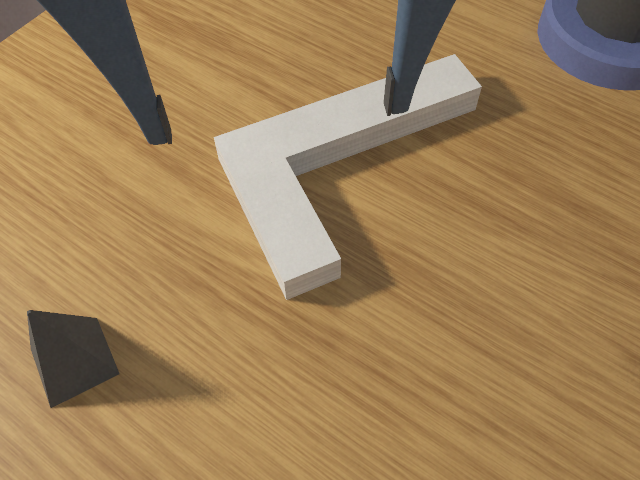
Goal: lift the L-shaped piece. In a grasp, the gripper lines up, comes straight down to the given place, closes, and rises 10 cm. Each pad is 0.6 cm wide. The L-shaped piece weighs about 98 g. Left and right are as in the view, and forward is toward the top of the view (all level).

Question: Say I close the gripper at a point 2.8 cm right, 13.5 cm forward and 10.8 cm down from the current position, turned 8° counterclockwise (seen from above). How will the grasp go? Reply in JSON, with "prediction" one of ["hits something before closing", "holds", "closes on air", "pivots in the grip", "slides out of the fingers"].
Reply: {"prediction": "closes on air"}
